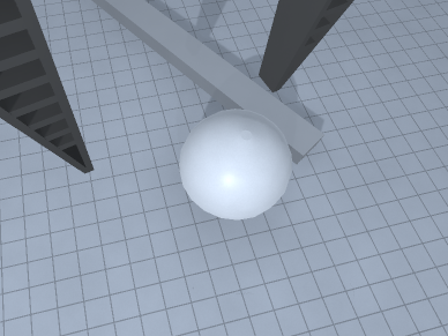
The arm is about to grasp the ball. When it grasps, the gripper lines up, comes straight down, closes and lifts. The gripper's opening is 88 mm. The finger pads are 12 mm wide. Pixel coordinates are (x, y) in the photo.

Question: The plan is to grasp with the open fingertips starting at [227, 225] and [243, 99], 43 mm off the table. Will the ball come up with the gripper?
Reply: Yes.
